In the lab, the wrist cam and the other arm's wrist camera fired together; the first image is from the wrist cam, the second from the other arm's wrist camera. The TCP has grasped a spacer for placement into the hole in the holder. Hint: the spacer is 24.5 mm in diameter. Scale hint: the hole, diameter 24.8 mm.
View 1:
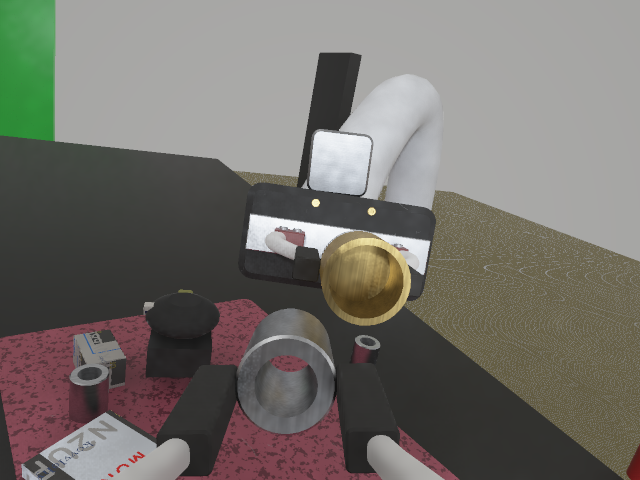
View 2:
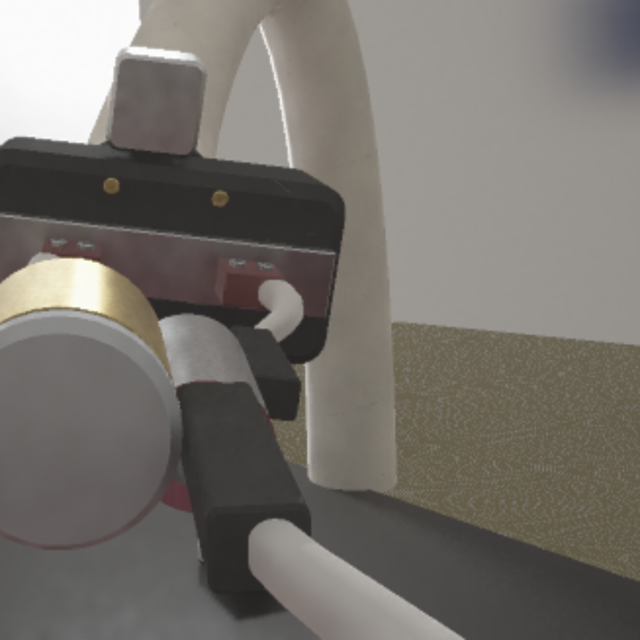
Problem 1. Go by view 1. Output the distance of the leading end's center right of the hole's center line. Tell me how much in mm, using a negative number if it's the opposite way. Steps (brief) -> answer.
Leading end at [290, 348], hole at [366, 282]
Gap along the axis ≈ 11.2 mm
Pushed straight in, it lands at [291, 336]
Its miss has a component of 84.2 px left
Scale that way ≈ 3.02 px/mm
Offset = 84.2 / 3.02 = 27.9 mm
Final answer: -27.9
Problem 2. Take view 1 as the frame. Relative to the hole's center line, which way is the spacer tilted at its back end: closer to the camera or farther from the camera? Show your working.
If it were straight, the spacer would be seen about 20° from end-on
It's seen about 17° from end-on
Its back end leans 20 - 17 = 3° closer to the camera, so its leading end points farther from the camera
Final answer: Closer
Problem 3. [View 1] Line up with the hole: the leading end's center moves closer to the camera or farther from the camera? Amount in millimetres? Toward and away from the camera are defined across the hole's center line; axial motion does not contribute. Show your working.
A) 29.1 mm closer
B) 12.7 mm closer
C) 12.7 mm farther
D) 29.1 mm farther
View 1: leading end at [290, 348], hole at [366, 282]
View 2: leading end at [203, 448], hole at [67, 353]
Let g be the gap along the axis, d the offset away from view 1's camera, and s the offset to the right in view 1
s ≈ -27.9 mm
In view 1 it looks 3.9 mm out along the axis: 0.25 g + 0.9 d + 0.37 s = 3.9
In view 2 it looks -13.8 mm out along the axis: 0.34 g - 0.92 d + 0.21 s = -13.8
Solving: g = 11.1 mm, d = 12.7 mm
Final answer: B
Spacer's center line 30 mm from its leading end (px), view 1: [286, 384]
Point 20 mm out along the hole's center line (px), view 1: [376, 296]
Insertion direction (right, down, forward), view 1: [-0.03, -0.11, 0.99]
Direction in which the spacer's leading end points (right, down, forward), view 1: [-0.03, -0.05, 1.00]
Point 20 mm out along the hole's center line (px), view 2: [70, 313]
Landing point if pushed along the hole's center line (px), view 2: [212, 480]
